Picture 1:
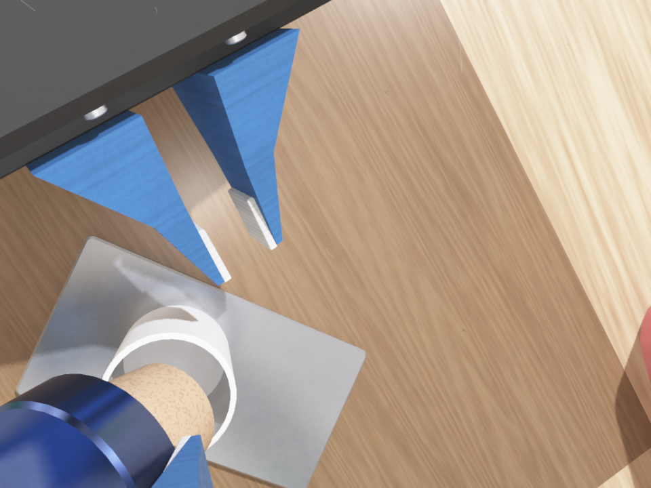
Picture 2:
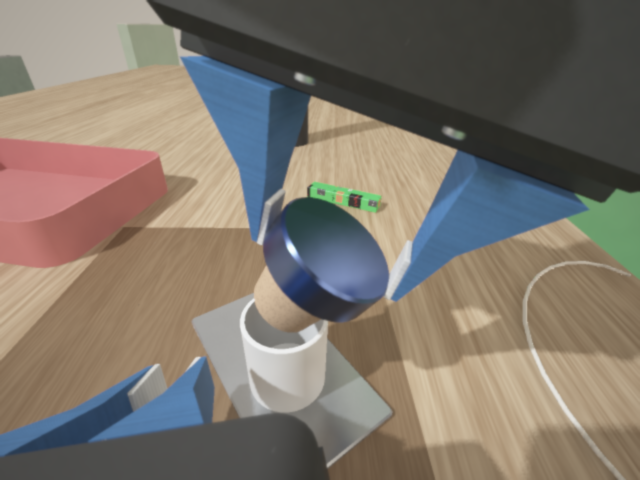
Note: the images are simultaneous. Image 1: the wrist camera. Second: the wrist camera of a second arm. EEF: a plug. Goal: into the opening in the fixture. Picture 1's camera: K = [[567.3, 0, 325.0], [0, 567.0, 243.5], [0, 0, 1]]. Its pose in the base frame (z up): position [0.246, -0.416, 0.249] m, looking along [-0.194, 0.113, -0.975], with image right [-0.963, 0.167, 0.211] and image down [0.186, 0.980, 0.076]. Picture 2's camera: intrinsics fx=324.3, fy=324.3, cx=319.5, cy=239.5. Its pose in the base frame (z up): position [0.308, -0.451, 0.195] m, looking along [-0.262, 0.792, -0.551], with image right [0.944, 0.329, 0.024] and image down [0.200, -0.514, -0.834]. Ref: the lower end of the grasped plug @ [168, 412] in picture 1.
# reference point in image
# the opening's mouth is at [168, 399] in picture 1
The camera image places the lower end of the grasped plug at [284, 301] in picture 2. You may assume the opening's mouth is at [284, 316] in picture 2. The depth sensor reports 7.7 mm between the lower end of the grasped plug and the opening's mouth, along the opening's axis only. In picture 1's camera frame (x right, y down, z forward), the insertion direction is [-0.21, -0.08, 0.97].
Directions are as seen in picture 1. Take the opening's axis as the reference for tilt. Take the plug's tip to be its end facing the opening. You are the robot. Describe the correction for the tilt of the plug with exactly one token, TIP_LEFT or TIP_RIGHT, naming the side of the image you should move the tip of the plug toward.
TIP_LEFT
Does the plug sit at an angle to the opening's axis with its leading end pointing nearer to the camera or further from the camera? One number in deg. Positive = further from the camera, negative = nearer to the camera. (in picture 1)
-16
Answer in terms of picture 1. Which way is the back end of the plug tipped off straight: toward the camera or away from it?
The back end is tipped away from the camera.
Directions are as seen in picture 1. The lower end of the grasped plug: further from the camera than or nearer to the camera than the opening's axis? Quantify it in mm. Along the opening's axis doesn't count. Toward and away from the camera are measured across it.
further, 0.9 mm
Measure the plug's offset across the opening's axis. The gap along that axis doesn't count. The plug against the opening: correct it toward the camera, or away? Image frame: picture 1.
toward the camera
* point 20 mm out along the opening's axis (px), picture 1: [163, 427]
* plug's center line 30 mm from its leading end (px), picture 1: [83, 482]
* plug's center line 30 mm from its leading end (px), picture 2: [326, 258]
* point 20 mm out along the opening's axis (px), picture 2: [282, 279]
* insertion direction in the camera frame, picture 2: [-0.02, 0.83, 0.55]
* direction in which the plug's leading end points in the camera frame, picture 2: [-0.55, 0.62, 0.56]
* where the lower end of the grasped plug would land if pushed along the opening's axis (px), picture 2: [285, 314]
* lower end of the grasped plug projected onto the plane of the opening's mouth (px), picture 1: [169, 402]
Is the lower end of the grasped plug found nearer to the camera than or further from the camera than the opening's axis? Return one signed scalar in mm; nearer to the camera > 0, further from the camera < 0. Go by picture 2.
-0.9
